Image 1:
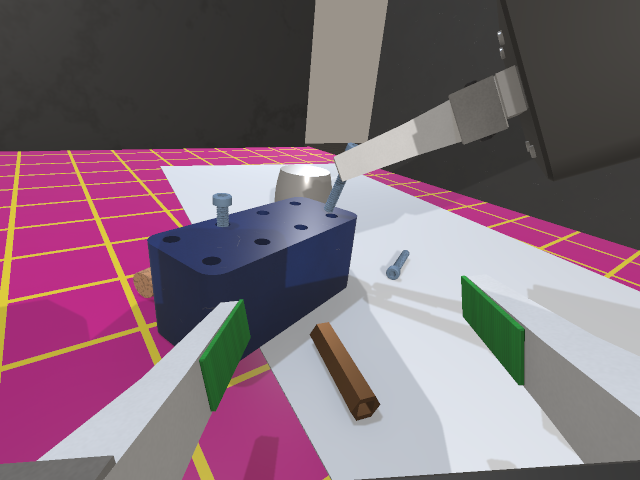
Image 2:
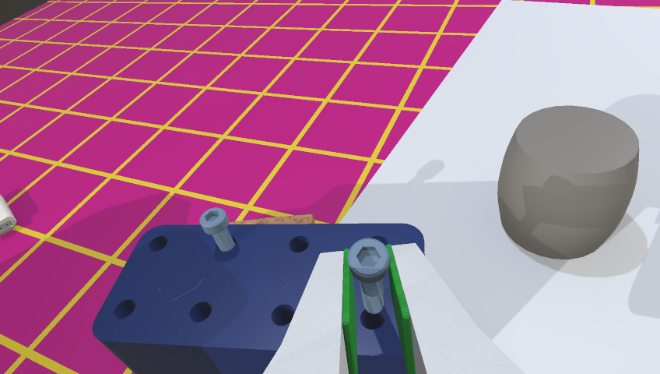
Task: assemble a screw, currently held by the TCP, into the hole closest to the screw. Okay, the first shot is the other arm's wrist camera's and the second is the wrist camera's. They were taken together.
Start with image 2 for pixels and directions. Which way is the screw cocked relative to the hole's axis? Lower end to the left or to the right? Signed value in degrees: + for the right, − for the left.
-1

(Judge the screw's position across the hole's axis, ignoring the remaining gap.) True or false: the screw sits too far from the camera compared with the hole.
True

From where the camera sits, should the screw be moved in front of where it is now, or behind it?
in front

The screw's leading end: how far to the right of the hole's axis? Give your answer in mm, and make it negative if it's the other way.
1.2

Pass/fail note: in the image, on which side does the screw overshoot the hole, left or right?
Right

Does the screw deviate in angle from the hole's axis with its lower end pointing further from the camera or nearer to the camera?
further

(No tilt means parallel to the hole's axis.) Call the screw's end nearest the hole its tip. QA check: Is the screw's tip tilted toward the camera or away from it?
The tip is tilted 17° away from the camera.
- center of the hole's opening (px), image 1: [331, 215]
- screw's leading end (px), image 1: [328, 210]
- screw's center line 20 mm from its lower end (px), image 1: [341, 180]
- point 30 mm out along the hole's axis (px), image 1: [337, 164]
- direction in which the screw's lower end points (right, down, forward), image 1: [-0.36, 0.80, 0.47]
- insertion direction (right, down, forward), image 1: [-0.10, 0.91, 0.40]
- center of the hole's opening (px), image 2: [372, 318]
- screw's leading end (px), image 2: [373, 304]
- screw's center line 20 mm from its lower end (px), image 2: [371, 284]
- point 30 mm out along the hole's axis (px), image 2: [361, 257]
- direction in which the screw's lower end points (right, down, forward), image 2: [0.12, 0.49, 0.86]
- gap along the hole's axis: 2.4 mm
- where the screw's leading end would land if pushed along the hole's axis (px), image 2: [374, 308]
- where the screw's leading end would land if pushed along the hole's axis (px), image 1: [327, 214]

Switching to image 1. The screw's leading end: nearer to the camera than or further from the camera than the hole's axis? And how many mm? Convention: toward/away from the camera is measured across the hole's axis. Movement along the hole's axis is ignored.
2.2 mm further

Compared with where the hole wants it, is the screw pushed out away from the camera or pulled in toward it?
Pushed out

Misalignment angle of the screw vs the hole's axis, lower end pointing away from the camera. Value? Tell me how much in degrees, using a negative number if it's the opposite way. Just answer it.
6

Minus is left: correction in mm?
2.4 mm

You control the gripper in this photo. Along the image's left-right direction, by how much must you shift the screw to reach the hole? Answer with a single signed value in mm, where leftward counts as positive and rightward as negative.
-2.4 mm
